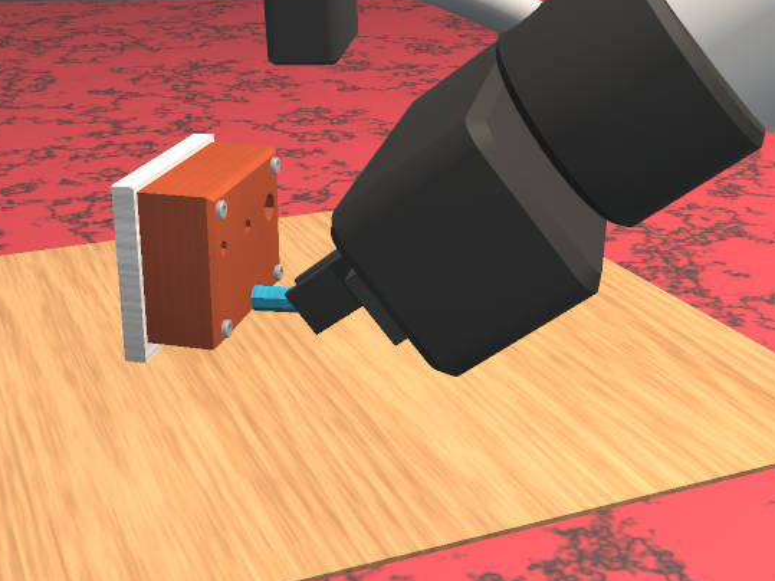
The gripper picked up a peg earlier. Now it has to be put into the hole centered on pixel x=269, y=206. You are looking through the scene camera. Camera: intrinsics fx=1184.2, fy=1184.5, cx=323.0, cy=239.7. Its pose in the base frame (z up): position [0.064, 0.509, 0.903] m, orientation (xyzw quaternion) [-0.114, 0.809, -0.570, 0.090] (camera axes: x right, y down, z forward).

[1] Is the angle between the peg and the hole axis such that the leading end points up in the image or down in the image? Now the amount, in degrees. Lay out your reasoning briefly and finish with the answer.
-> Leading end at (254, 298)
10 mm back along its center line: (282, 299)
If it were straight, that would be at (282, 300)
The difference has a component of 1.5 px up in the image
At about 2.95 px/mm, that's 1.5 / 2.95 = 0.5 mm
Its tail end leans asin(0.5 / 10) = 3° that way, so its leading end points down in the image
=> down, 3°

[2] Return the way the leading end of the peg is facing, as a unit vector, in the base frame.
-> [1.00, 0.04, -0.04]

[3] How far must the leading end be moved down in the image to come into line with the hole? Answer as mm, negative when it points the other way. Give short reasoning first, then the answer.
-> Leading end at (254, 298), hole at (269, 206)
Gap along the axis ≈ 0.7 mm
Pushed straight in, it lands at (253, 297)
Its miss has a component of 92.3 px down in the image
Scale that way ≈ 2.9 px/mm
Offset = 92.3 / 2.9 = 31.8 mm
=> -31.8

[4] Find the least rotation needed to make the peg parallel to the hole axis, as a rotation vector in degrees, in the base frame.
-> [0, -2, -2]

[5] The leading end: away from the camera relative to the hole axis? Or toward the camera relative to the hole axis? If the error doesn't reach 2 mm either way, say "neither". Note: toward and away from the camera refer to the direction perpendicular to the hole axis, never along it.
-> toward

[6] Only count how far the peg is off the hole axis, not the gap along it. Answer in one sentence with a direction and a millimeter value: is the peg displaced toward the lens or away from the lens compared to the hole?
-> It is displaced 8.4 mm toward the lens.

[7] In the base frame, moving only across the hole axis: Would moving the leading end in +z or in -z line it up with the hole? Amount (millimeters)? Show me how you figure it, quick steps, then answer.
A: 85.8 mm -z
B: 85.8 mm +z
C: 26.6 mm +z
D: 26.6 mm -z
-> Move down in the image ≈ -31.9 mm, along [0.00, 0.36, -0.93]
Move away from the camera ≈ 8.4 mm, along [0.00, -0.93, -0.36]
z: -31.9 × -0.93 + 8.4 × -0.36 = 26.6 mm
=> C

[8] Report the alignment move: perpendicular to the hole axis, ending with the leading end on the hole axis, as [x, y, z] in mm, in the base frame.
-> [0.0, -19.4, 26.7]
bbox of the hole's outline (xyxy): [264, 193, 273, 220]
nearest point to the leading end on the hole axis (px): (271, 206)
